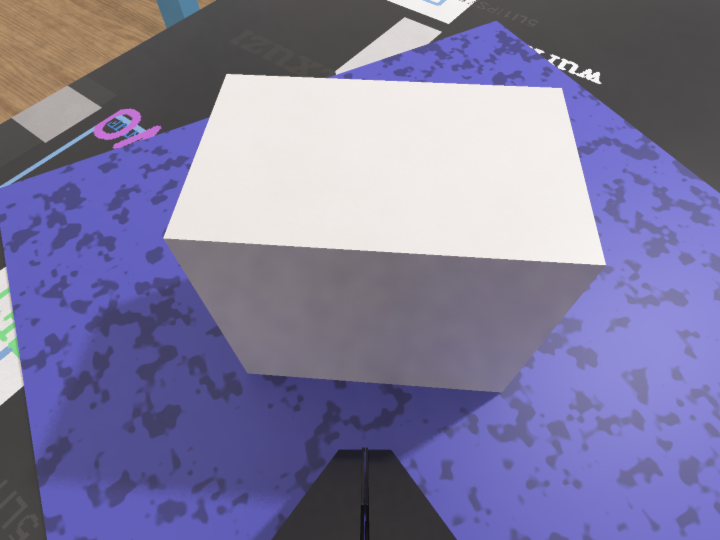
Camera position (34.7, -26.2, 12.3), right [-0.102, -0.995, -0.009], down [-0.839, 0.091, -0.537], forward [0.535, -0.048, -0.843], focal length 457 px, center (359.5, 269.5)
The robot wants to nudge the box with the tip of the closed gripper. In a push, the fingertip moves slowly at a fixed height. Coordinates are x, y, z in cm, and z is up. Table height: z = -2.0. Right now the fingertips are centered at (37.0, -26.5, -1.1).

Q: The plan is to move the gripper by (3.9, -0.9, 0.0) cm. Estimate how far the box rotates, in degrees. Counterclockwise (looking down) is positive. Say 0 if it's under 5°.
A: 0
